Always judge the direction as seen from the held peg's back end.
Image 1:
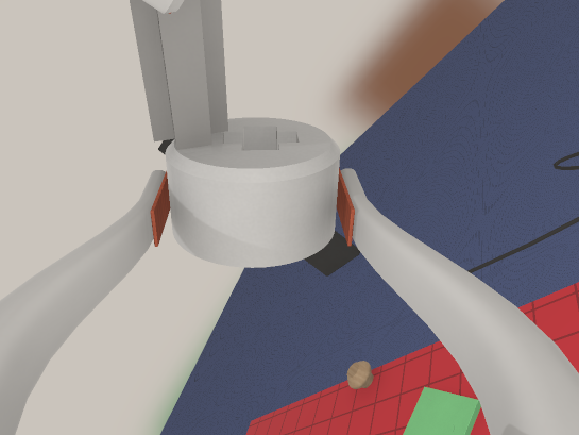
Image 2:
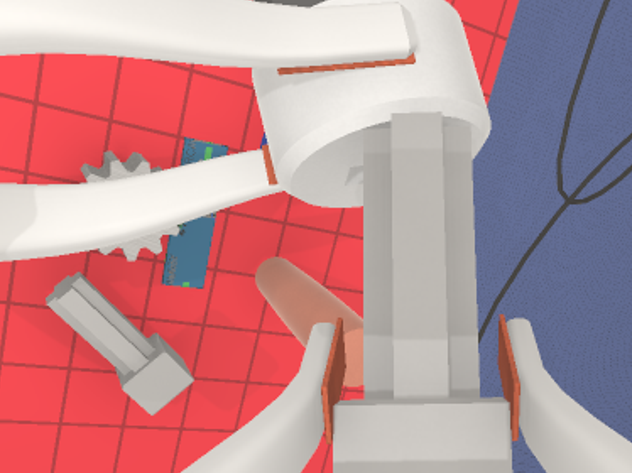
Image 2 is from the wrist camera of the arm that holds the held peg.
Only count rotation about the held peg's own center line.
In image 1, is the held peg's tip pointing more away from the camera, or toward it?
Away
